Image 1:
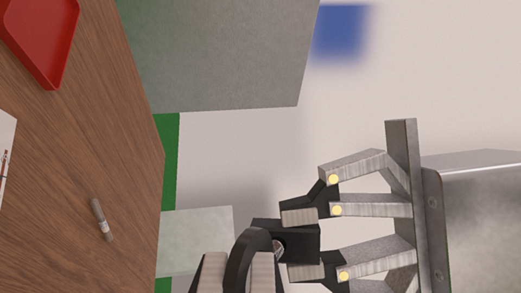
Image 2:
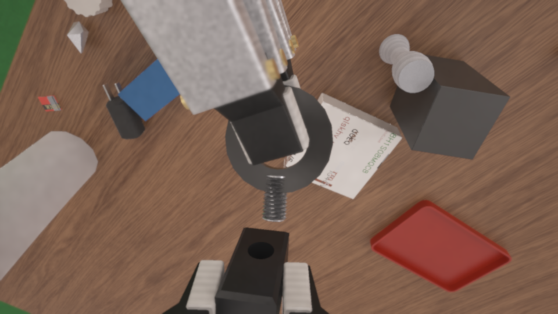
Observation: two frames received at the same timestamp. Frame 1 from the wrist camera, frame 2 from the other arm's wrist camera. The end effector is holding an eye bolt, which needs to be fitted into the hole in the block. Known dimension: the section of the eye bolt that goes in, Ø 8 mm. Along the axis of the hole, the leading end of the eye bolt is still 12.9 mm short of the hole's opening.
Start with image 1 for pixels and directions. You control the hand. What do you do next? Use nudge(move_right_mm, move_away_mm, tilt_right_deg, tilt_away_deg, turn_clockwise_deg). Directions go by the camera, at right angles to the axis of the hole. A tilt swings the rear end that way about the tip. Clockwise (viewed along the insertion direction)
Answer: nudge(0.6, 4.0, 18, -2, 0)
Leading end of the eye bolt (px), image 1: (275, 248)
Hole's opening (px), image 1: (277, 245)
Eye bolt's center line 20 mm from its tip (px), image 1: (257, 269)
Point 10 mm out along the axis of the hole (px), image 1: (276, 254)
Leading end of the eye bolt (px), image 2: (273, 218)
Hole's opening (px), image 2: (260, 250)
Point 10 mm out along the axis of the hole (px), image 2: (261, 225)
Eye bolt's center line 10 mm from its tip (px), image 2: (275, 188)
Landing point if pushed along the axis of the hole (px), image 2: (272, 250)
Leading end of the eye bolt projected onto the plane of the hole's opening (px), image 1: (276, 237)
